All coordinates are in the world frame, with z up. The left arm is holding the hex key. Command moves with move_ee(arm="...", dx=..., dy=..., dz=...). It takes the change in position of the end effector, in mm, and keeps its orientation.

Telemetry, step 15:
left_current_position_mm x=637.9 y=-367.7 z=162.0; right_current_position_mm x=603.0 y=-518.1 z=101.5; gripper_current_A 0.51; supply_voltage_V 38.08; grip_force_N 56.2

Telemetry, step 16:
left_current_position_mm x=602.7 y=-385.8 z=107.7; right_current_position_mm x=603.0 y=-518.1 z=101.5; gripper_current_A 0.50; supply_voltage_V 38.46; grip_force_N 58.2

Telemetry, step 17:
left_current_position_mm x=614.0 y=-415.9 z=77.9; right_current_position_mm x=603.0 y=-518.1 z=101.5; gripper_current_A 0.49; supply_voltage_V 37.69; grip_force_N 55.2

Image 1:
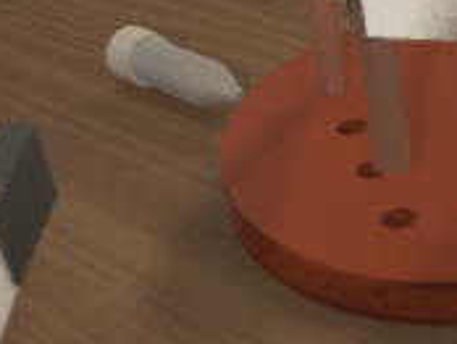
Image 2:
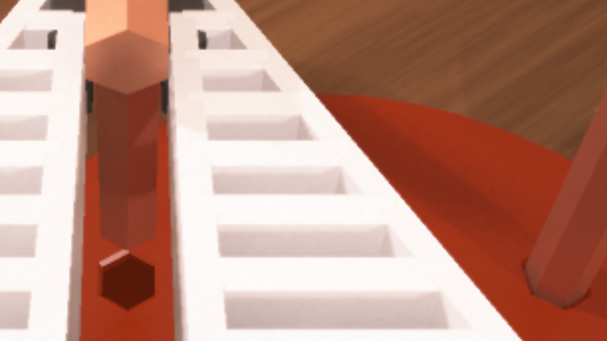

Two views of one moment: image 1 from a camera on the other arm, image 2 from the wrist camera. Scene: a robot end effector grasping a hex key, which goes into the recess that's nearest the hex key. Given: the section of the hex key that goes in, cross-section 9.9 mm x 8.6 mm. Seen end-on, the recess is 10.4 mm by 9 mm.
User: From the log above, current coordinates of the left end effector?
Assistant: x=614.0 y=-415.9 z=77.9
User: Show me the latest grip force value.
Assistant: 55.2 N
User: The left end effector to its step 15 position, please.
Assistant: move_ee(arm="left", dx=23.9, dy=48.2, dz=84.1)
